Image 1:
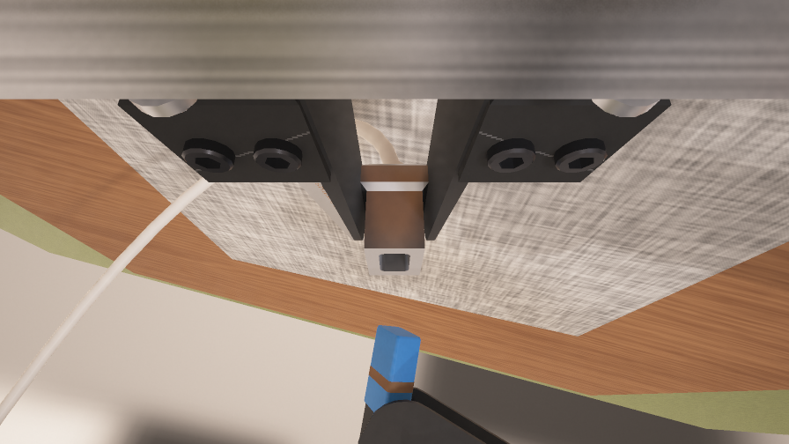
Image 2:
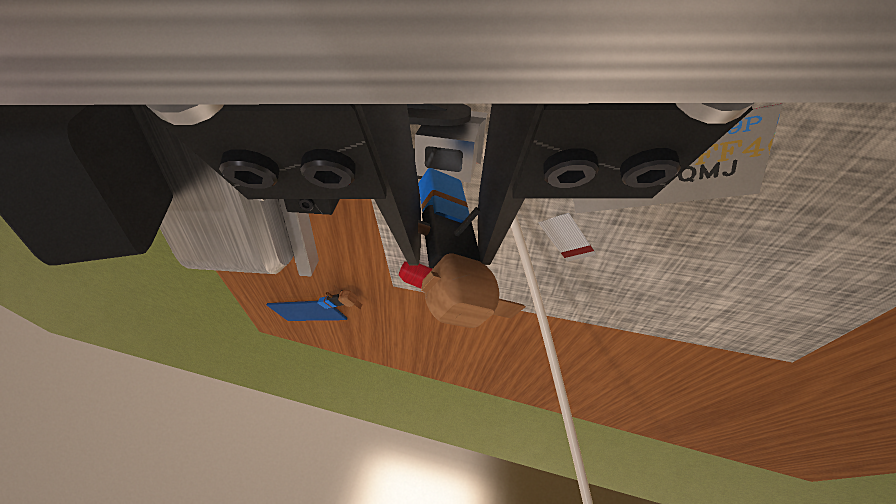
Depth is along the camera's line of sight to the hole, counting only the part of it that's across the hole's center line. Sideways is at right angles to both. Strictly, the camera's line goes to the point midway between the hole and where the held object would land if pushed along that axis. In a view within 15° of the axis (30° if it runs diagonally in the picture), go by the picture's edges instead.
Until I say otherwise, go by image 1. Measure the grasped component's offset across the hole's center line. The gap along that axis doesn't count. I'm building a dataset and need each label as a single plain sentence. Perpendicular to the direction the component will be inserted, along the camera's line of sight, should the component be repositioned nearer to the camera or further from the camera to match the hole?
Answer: It should be repositioned nearer to the camera.

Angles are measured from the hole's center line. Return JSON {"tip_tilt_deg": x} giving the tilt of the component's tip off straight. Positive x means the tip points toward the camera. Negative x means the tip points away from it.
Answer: {"tip_tilt_deg": 19}

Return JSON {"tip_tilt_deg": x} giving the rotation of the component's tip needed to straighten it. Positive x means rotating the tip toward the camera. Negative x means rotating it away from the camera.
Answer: {"tip_tilt_deg": -19}

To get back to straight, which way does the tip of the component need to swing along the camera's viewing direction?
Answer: Away from the camera

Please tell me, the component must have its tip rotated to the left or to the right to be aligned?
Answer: To the left.

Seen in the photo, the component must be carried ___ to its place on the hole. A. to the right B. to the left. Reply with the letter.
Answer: B

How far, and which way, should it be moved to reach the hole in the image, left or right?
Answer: 0.9 mm left
